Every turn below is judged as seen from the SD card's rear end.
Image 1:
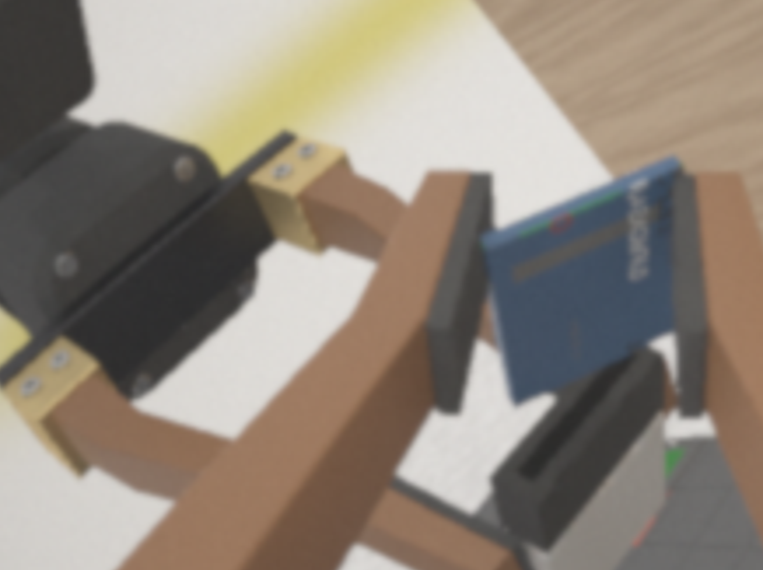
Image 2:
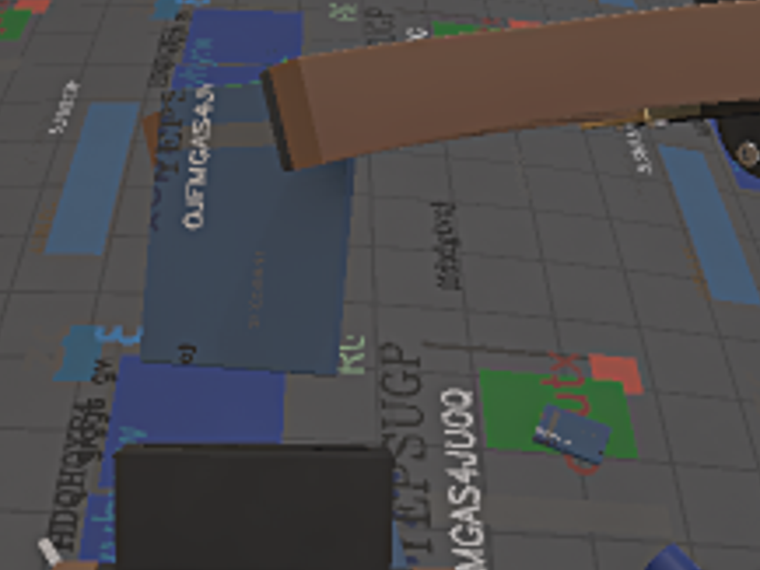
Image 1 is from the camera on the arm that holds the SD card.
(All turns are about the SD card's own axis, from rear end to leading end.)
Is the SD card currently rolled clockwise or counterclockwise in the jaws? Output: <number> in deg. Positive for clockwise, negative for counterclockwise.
-30.4
